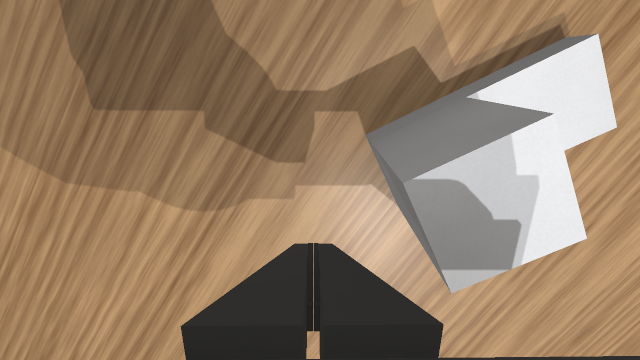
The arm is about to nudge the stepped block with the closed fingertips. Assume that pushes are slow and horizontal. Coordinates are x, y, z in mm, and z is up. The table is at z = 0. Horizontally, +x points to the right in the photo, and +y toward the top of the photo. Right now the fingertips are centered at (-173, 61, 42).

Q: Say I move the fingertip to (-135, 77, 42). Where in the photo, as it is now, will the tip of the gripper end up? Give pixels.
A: (434, 208)

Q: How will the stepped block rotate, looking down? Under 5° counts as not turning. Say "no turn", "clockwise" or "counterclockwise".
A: no turn
